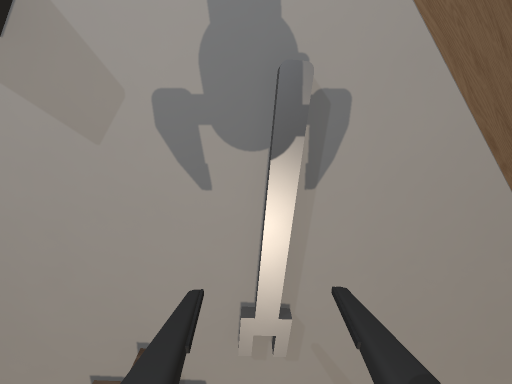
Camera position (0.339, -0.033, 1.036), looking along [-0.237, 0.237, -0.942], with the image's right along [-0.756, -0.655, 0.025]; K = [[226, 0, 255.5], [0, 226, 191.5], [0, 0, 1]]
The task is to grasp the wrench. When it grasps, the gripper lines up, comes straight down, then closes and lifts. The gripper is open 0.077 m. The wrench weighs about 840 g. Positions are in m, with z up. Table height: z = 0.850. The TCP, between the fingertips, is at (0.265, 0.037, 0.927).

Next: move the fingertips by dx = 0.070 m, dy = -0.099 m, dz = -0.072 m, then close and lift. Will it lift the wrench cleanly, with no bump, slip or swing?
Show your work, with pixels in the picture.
Open fingertips: (226, 84) and (331, 84)
Their height above the table: 0.005 m
Way in: clear.
The fingers overlap it by 0.009 m from their tips.
Width at the pads: 0.023 m
Once gripped, the pads press on it head-on.
Weight: about 840 g
Center of mass: (273, 251), 0.142 m horizontally from the middle of where it's gripped
That's more twist than the pads can resist.
Answer: No

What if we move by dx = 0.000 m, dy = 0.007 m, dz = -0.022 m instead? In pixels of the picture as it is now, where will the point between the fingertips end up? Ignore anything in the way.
(258, 273)

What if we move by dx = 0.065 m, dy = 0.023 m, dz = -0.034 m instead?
(173, 227)

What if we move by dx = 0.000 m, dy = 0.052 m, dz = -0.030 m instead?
(221, 302)

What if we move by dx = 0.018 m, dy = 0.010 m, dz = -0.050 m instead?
(238, 240)
